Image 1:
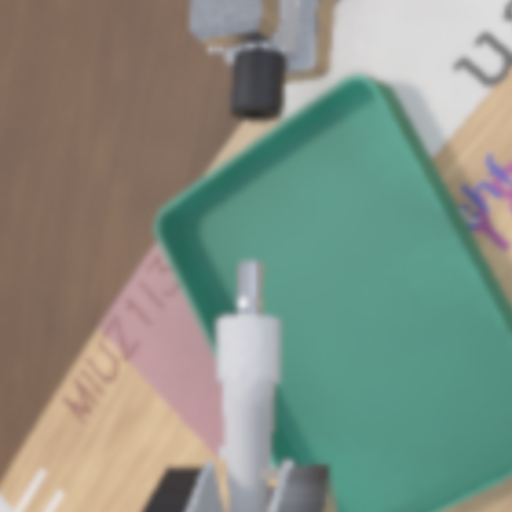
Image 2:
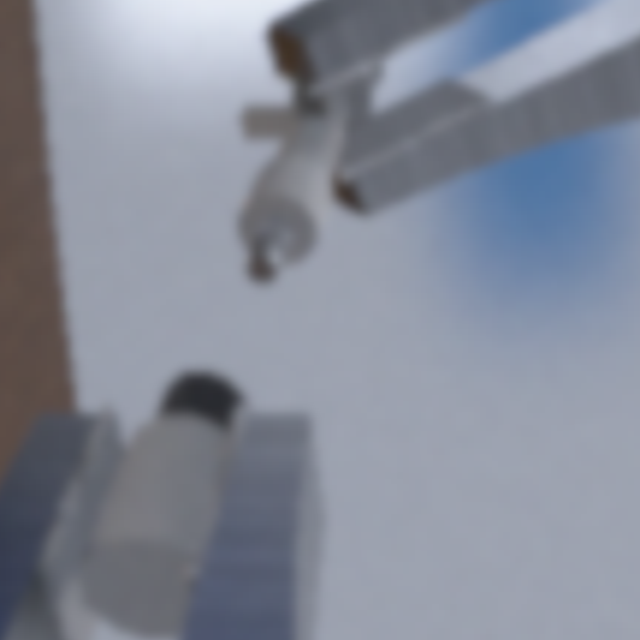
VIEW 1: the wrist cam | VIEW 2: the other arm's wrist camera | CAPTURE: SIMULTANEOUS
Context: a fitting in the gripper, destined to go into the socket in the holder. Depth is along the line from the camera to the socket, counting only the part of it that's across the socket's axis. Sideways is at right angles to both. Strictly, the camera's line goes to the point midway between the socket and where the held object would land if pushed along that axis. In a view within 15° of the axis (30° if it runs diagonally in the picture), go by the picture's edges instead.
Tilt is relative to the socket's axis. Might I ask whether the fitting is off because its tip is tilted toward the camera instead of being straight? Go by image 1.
No
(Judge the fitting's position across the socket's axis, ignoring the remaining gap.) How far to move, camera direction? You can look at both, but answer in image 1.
1 mm away from the camera.
